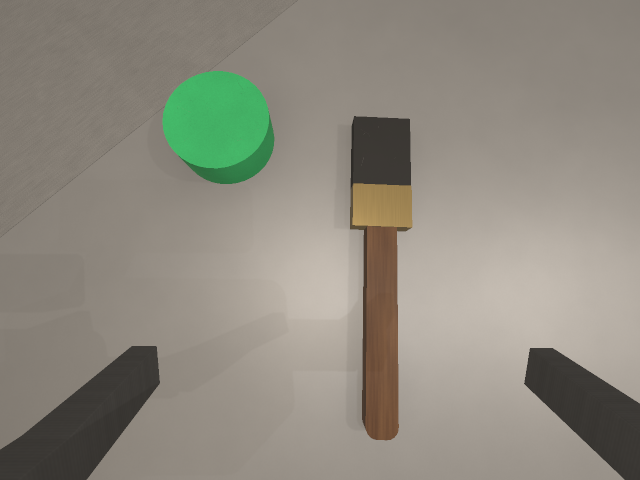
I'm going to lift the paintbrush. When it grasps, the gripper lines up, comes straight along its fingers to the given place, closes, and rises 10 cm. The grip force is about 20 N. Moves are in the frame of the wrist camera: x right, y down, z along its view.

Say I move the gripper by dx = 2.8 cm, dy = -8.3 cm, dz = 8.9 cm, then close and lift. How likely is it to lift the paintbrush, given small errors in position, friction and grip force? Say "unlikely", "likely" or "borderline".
unlikely
